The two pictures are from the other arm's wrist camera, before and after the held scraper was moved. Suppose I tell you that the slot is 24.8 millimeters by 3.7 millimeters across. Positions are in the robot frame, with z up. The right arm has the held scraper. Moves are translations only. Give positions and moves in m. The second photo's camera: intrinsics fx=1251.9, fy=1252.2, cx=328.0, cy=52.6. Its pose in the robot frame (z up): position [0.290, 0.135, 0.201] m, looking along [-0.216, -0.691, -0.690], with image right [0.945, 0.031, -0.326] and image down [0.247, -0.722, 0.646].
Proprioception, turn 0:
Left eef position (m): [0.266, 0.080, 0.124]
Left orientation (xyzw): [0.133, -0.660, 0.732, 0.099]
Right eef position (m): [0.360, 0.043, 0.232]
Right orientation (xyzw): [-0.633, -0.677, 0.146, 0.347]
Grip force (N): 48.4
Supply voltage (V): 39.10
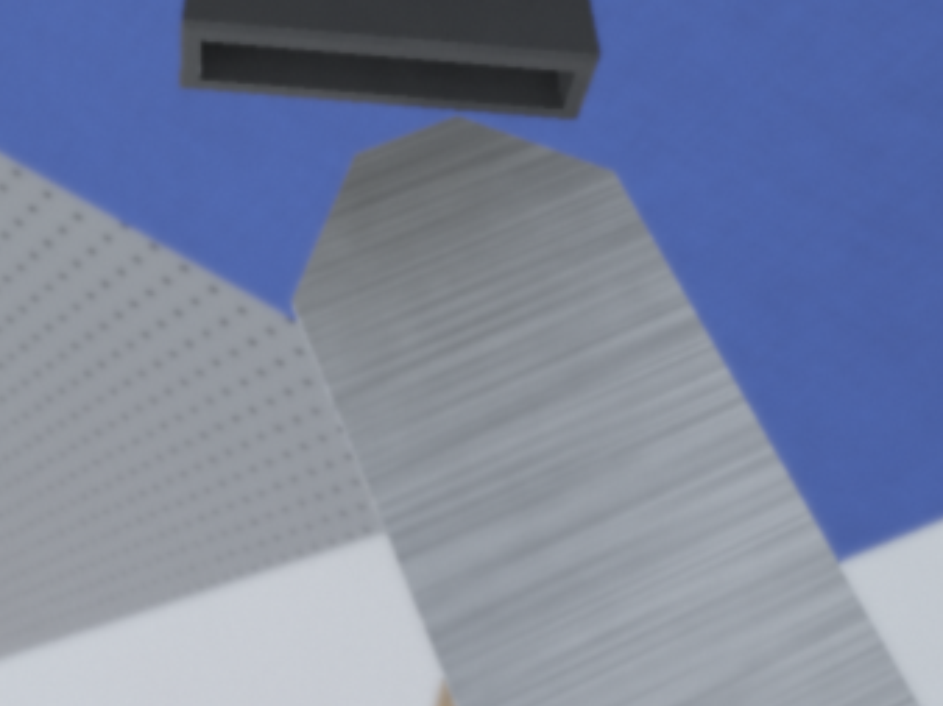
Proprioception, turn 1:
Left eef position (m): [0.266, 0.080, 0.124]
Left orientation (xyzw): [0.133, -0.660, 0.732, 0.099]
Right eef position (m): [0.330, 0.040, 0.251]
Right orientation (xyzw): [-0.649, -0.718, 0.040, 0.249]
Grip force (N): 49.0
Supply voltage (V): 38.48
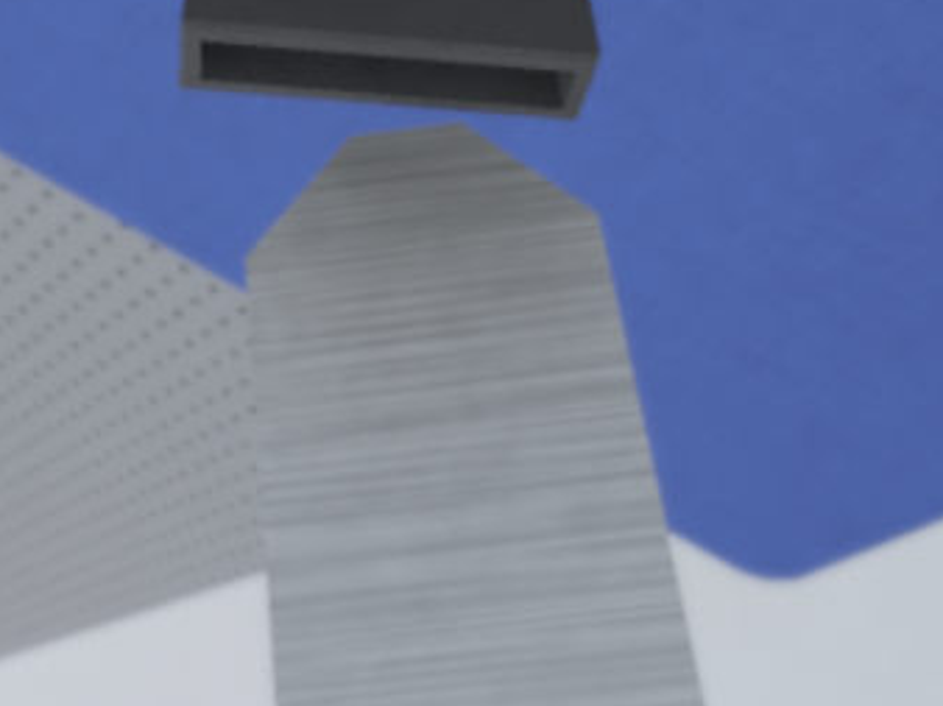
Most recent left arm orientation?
[0.133, -0.660, 0.732, 0.099]
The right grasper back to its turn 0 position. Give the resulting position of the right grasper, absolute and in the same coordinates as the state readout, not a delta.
[0.360, 0.043, 0.232]
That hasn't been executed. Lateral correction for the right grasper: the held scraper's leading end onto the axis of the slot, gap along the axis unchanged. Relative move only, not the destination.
[-0.001, 0.004, 0.001]
